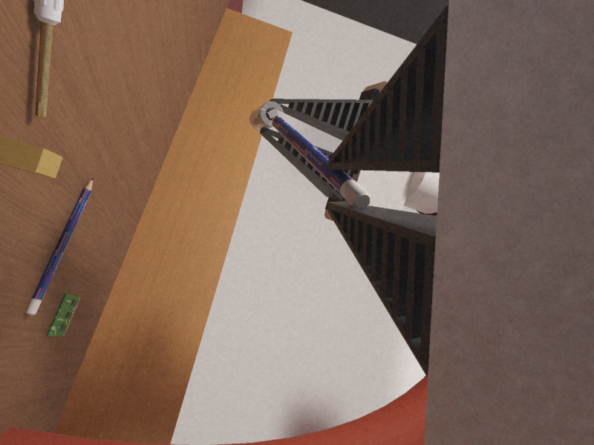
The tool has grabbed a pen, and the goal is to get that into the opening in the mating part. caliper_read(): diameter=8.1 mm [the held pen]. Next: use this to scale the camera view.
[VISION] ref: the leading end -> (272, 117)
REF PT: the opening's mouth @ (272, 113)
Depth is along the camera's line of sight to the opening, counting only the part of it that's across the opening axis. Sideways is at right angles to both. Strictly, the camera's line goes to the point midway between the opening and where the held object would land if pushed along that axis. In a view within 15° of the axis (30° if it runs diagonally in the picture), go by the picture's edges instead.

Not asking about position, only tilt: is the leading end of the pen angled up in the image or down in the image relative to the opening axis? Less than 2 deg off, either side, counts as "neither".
up

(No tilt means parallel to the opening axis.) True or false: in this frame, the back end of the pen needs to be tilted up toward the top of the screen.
True

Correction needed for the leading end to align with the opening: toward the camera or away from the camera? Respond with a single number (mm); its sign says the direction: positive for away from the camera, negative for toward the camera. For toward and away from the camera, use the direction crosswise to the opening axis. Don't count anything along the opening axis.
4.3

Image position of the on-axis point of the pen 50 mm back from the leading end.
(293, 137)

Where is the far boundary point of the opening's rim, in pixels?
(277, 111)

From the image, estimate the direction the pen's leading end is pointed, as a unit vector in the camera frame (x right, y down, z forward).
[-0.31, -0.47, 0.83]

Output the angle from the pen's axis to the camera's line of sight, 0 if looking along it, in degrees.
20 deg

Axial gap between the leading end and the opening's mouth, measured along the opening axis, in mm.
10.8 mm

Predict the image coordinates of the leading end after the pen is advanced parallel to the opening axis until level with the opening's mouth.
(268, 119)

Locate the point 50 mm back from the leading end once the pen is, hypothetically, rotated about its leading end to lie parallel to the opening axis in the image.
(296, 106)
